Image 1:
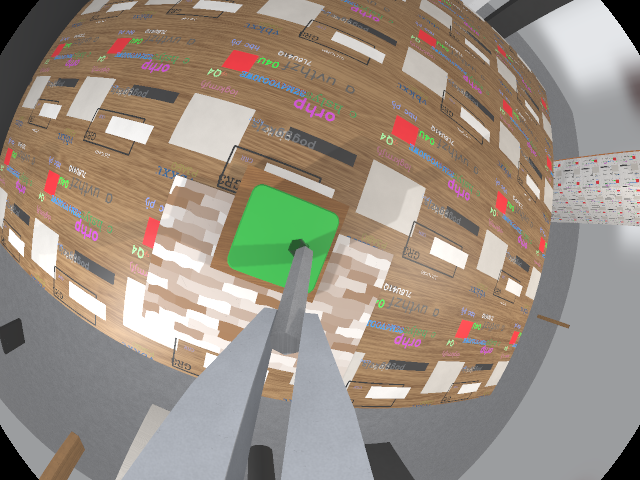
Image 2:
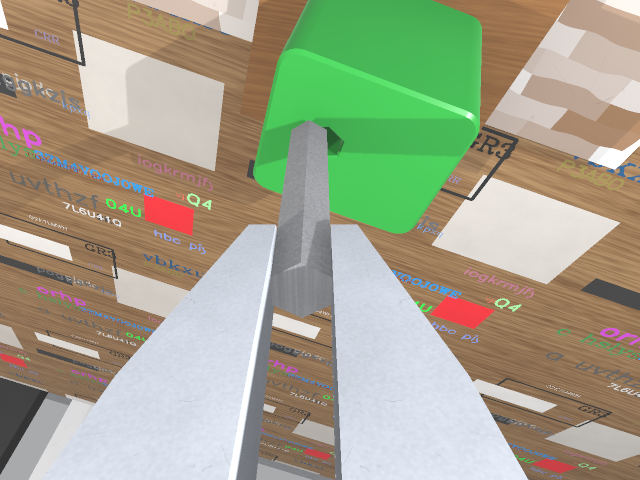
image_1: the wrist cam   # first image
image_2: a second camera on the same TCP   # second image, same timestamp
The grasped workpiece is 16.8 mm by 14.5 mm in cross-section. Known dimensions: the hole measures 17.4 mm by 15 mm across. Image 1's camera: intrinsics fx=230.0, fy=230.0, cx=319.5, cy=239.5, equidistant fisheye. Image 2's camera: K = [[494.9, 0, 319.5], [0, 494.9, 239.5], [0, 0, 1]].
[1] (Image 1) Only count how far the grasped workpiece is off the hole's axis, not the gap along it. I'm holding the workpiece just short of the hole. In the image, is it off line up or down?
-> down

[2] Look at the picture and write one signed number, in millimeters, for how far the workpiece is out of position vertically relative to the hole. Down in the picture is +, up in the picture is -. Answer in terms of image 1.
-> +6 mm

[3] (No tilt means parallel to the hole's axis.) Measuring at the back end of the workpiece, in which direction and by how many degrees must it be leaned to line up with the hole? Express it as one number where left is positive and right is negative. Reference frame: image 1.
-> -14°

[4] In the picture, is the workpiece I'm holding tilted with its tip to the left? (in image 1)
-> No

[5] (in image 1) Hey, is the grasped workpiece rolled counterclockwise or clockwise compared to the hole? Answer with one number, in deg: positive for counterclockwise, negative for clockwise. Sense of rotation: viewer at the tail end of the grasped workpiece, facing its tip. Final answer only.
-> 17

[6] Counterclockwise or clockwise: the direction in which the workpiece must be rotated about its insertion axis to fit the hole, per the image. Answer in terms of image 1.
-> clockwise

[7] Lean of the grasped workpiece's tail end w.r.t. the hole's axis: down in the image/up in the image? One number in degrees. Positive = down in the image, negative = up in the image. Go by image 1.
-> 17

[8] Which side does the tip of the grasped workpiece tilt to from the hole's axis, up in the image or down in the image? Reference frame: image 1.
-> Up

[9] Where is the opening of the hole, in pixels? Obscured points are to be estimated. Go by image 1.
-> (298, 248)

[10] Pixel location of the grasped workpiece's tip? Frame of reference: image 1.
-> (304, 254)

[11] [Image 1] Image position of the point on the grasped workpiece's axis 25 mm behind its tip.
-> (301, 268)

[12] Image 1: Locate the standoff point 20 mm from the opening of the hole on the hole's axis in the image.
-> (301, 250)

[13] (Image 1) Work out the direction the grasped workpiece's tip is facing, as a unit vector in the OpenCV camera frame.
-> [0.03, -0.36, 0.93]

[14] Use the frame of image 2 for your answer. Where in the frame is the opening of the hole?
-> (322, 143)

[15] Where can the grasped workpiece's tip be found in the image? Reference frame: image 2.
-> (309, 139)

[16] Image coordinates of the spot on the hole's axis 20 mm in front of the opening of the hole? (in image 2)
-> (312, 174)

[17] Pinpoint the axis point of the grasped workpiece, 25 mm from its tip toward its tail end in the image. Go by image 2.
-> (308, 163)

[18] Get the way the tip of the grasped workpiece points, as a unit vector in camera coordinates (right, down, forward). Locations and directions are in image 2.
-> [0.00, -0.53, 0.85]

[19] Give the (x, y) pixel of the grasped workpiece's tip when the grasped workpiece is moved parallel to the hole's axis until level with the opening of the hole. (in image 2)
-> (311, 132)

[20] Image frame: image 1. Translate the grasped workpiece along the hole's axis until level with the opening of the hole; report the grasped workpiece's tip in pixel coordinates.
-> (303, 254)
